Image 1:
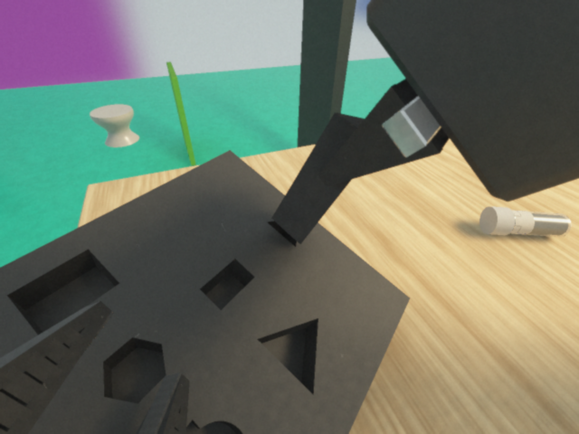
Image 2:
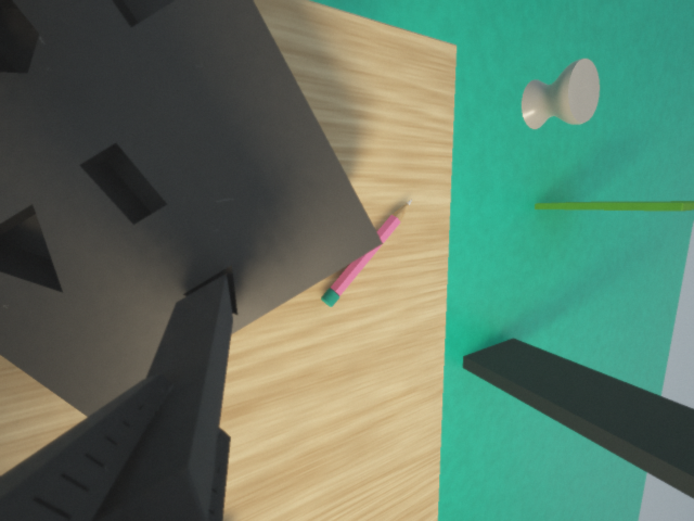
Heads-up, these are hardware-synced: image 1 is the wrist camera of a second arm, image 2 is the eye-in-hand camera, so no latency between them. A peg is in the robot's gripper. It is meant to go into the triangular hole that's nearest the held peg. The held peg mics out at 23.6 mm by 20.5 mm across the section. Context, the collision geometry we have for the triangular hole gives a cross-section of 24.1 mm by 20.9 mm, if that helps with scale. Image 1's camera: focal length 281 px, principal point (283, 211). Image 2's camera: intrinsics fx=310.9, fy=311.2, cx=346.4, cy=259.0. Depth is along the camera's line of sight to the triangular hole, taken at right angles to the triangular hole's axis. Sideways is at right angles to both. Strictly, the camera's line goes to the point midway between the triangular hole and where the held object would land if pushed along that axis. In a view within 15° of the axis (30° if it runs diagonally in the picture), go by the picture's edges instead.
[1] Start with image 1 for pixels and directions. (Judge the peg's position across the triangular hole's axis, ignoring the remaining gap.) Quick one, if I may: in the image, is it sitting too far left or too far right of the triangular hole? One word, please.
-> right
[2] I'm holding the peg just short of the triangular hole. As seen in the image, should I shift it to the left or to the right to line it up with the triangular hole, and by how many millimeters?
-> To the left, 1.6 mm
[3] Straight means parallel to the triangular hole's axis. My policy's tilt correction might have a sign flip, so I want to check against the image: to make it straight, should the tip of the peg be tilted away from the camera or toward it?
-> The tip should be tilted away from the camera.
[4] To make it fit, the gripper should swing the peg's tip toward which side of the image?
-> Right
